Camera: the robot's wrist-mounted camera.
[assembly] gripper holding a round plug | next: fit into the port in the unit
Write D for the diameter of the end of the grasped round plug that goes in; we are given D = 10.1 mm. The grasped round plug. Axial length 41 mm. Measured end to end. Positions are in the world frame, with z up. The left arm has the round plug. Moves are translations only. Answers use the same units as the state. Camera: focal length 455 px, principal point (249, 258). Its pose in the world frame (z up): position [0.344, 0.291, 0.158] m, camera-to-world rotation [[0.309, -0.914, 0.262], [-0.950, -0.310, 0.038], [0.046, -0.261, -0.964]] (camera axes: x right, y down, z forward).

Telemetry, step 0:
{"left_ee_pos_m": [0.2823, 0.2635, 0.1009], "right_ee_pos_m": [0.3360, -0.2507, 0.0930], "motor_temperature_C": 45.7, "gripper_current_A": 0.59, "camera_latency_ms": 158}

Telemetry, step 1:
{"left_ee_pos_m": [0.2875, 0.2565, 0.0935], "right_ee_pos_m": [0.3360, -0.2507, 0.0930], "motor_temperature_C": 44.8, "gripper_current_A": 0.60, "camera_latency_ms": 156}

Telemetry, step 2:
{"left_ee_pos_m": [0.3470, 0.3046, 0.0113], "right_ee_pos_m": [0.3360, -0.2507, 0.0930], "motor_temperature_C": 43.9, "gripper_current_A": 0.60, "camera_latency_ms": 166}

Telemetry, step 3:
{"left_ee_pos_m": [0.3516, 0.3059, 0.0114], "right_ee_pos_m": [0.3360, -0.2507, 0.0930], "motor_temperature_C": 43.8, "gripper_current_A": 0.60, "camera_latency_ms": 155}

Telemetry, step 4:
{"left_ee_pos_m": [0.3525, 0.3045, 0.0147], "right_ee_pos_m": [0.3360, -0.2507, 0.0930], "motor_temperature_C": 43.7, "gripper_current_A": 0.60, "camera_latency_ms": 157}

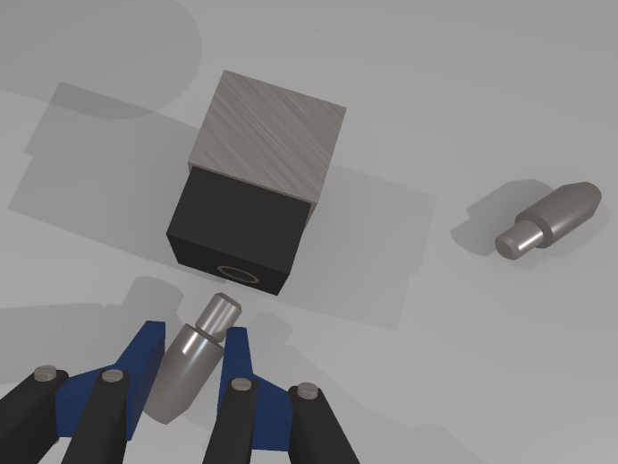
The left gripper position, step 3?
[0.3516, 0.3059, 0.0114]
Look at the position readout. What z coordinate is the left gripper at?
0.0147 m
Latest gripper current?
0.60 A
